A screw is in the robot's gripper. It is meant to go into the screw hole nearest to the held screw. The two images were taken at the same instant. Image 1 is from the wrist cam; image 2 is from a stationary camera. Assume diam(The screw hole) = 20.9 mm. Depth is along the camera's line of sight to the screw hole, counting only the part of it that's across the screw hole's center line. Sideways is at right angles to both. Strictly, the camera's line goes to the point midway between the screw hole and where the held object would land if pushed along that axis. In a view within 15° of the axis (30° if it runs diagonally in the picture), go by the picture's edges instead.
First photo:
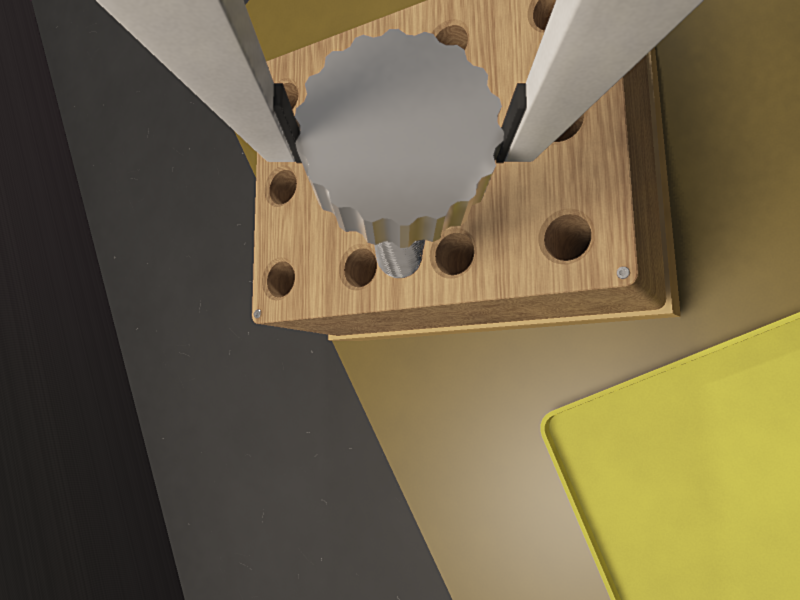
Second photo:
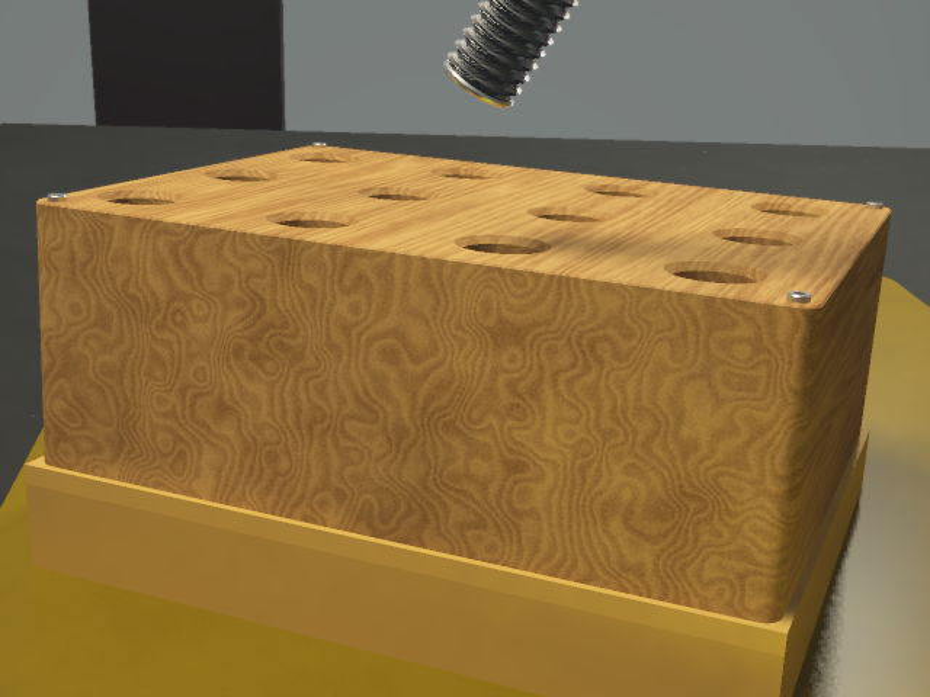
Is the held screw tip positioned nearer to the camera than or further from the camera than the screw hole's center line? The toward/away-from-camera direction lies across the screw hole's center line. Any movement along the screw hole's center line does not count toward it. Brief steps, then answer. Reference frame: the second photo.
The second photo: tip at (476, 86), screw hole at (502, 244)
The first photo: tip at (399, 256), screw hole at (452, 253)
Let g be the gap along the axis, d the offset away from the second photo's camera, and s the offset to the right in the second photo
s ≈ -8.8 mm
In the second photo it looks 37.8 mm out along the axis: 0.98 g + 0.19 d = 37.8
In the first photo it looks 10.9 mm across the axis (down is positive): -0.64 d - 0.77 s = 10.9
Solving: g = 39.8 mm, d = -6.4 mm
Answer: Nearer

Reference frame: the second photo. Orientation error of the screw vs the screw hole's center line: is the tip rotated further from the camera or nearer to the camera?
Further

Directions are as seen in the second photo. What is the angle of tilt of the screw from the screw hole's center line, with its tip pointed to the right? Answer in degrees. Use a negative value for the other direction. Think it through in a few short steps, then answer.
Tip at (476, 86)
20 mm back along its center line: (520, 15)
If it were straight, that would be at (481, 1)
The difference has a component of 40.4 px to the right
At about 4.21 px/mm, that's 40.4 / 4.21 = 9.6 mm
Its back end leans asin(9.6 / 20) = 29° that way, so its tip points to the left
Answer: -29
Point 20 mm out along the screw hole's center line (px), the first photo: (433, 244)
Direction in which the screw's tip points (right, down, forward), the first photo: [0.00, 0.17, 0.99]
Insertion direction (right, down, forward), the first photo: [0.51, 0.14, 0.85]
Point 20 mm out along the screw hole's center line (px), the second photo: (507, 166)
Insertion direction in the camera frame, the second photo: [-0.05, 0.96, 0.27]
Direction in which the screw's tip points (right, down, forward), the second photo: [-0.52, 0.75, 0.42]
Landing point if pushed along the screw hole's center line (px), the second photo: (467, 247)
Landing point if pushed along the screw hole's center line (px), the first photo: (441, 273)

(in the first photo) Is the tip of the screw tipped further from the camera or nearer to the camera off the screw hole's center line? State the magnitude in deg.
Further, 28°

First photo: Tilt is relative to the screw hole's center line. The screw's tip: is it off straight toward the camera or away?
Away, by 28°.
